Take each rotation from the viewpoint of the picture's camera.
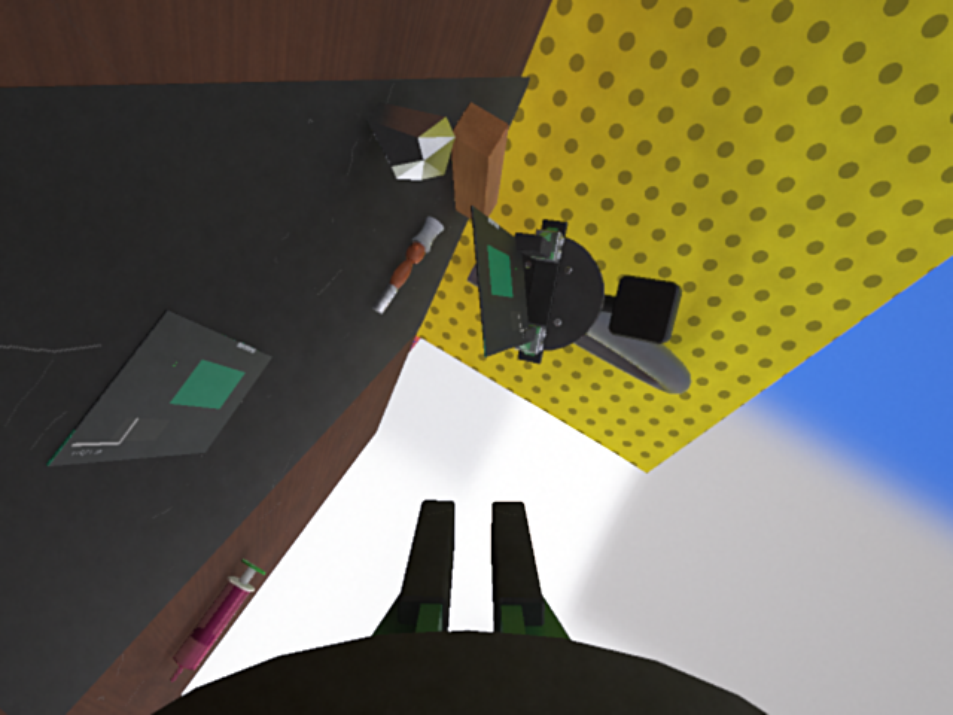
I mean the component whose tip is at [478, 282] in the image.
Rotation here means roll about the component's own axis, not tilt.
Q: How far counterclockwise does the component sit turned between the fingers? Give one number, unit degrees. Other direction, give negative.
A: 16
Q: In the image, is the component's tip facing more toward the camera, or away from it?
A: Toward
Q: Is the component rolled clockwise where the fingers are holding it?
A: No
